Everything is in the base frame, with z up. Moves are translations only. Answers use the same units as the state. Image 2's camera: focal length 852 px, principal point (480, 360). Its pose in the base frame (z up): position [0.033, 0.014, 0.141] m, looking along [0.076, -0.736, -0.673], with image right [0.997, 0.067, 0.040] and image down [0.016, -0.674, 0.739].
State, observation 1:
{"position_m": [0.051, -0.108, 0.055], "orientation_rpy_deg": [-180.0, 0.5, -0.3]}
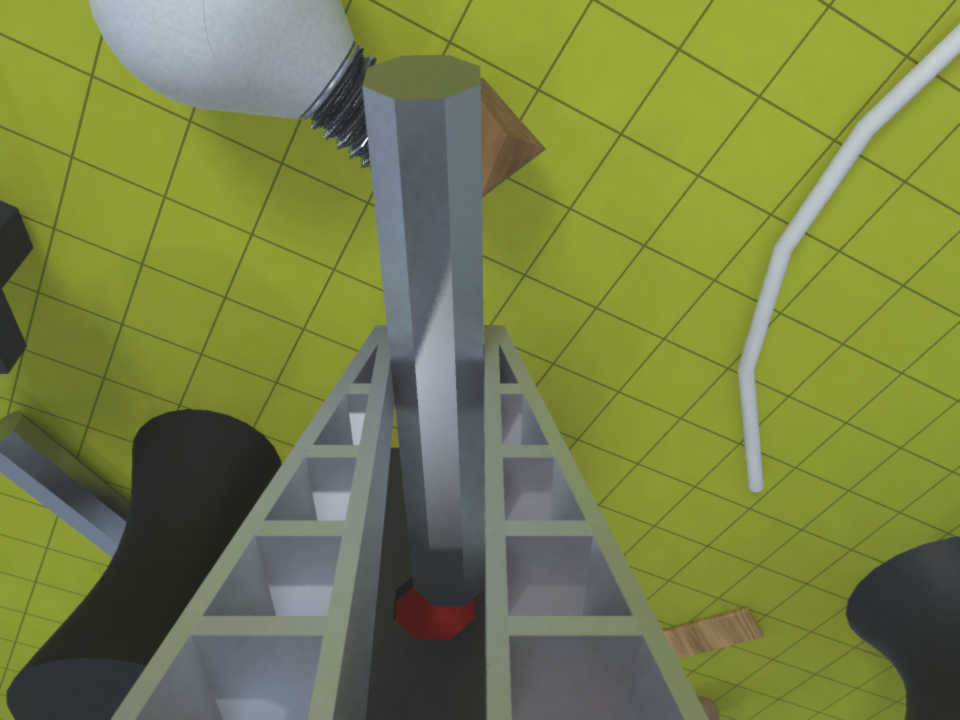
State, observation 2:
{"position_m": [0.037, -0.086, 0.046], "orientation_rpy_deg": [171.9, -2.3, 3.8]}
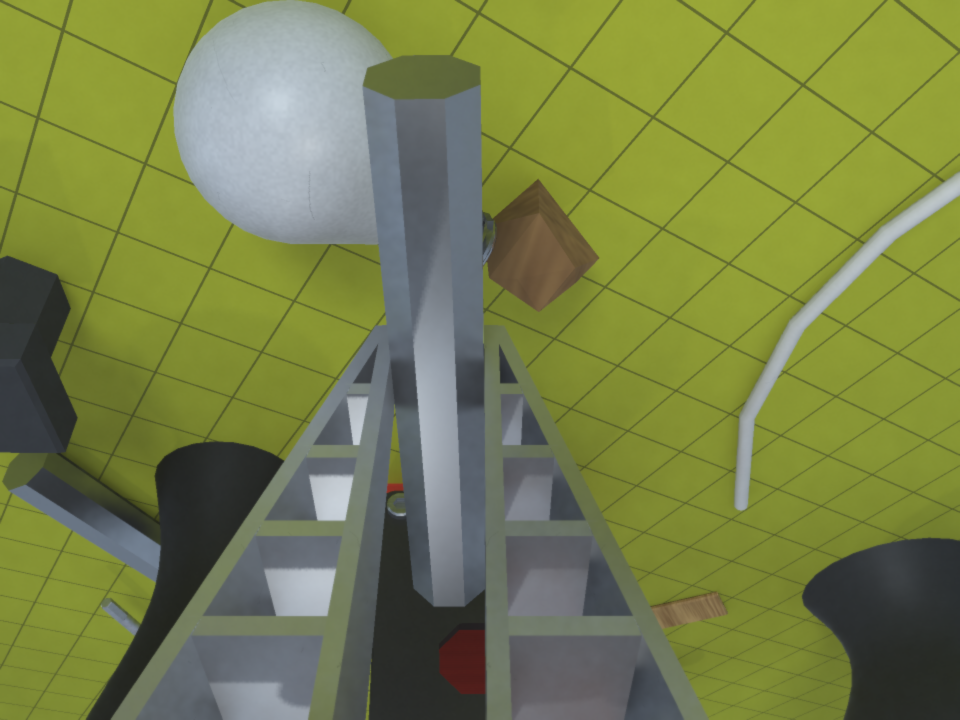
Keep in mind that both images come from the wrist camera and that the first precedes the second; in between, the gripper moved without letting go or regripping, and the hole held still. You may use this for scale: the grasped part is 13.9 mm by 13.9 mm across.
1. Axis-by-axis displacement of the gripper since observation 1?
[-0.014, 0.022, -0.009]

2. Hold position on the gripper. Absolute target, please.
[0.037, -0.086, 0.046]

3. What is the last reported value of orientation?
[171.9, -2.3, 3.8]
